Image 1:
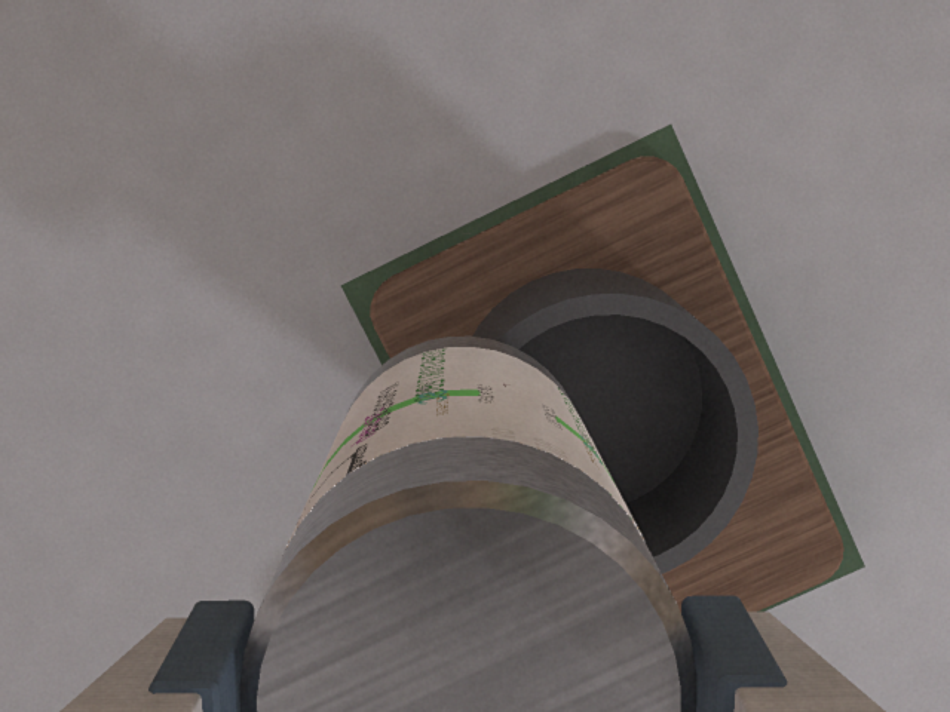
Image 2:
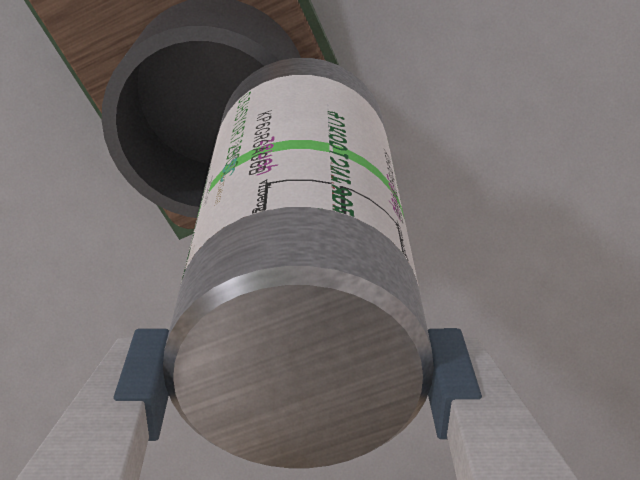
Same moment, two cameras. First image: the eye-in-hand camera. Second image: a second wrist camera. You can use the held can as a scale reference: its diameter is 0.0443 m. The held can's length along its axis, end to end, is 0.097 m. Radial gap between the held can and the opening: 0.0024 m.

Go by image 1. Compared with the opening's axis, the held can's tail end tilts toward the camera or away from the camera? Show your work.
If it were straight, the held can would be seen about 17° from end-on
It's seen about 15° from end-on
Its tail end leans 17 - 15 = 2° toward the camera, so its leading end points away from the camera
So: Toward

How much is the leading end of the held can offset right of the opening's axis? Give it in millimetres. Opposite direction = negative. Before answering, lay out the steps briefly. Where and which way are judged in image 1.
Leading end at (461, 454), opening at (606, 443)
Gap along the axis ≈ 4.2 mm
Pushed straight in, it lands at (462, 447)
Its miss has a component of 141.9 px left
Scale that way ≈ 5.37 px/mm
Offset = 141.9 / 5.37 = 26.4 mm
So: -26.4

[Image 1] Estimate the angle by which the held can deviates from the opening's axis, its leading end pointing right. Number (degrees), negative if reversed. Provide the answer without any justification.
-1
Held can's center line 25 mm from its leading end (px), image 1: (463, 493)
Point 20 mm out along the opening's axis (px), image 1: (621, 478)
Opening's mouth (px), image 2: (205, 129)
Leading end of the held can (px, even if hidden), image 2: (302, 134)
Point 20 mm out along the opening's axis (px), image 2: (196, 158)
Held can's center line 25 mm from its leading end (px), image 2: (302, 177)
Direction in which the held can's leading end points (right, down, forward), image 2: [-0.01, -0.54, 0.84]
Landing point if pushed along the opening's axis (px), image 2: (302, 128)
